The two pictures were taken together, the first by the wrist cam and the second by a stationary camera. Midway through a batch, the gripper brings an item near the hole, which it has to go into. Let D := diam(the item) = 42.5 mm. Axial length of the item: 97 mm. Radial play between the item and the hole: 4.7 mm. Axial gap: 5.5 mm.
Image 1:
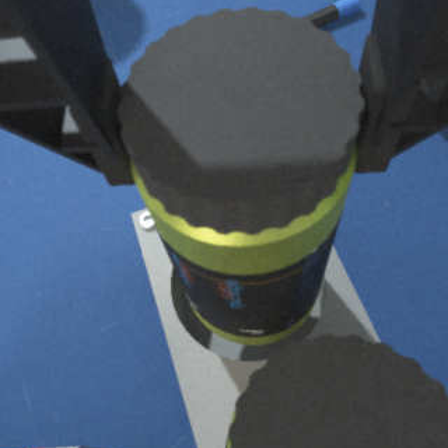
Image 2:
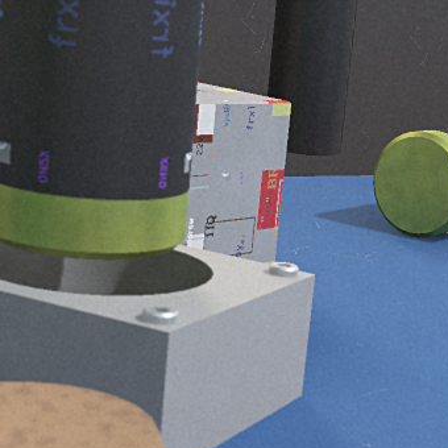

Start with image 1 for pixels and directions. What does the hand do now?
It's lined up and straight, so guide it straight in.
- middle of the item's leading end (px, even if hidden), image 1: [251, 279]
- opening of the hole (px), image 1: [246, 281]
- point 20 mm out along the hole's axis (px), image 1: [243, 260]
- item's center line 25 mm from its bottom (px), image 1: [248, 252]
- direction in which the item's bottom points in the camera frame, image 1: [0.16, 0.48, 0.86]
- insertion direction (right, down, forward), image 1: [0.17, 0.48, 0.86]
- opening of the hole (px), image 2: [93, 263]
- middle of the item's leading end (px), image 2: [84, 237]
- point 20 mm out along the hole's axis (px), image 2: [99, 172]
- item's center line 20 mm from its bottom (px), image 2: [89, 145]
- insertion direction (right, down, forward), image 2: [-0.13, 0.96, 0.26]
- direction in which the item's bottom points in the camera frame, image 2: [-0.13, 0.96, 0.26]
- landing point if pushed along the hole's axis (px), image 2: [83, 262]
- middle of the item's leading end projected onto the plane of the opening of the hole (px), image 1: [251, 285]
